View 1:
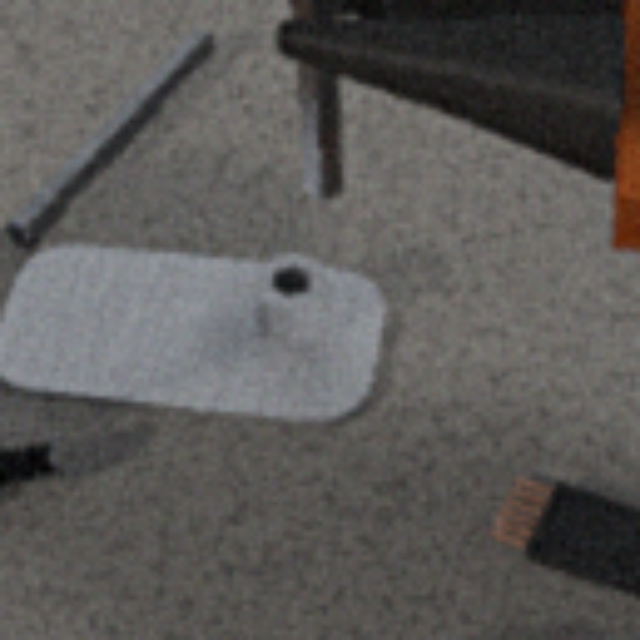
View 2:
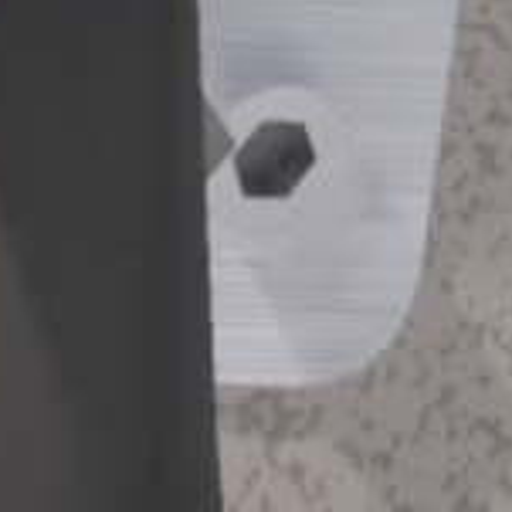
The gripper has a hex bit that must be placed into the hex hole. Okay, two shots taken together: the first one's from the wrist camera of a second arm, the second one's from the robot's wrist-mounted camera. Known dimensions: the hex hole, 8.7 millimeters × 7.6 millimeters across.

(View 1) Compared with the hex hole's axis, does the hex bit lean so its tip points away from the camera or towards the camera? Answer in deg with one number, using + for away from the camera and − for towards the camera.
-2
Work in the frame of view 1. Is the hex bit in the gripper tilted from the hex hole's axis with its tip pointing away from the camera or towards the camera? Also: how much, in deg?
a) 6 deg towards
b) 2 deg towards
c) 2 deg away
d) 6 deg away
b
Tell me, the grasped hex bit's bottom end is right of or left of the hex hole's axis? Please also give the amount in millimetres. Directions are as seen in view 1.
right, 7.6 mm
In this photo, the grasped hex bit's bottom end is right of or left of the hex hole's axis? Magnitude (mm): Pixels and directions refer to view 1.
right, 7.6 mm
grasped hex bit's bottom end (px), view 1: (324, 187)
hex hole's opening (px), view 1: (291, 281)
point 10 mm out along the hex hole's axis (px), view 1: (288, 246)
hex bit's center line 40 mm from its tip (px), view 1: (316, 12)
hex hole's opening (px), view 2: (274, 158)
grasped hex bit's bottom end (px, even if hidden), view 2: (186, 145)
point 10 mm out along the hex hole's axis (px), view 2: (247, 122)
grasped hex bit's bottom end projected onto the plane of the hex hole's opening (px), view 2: (268, 239)
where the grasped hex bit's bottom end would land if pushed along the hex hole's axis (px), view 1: (329, 280)
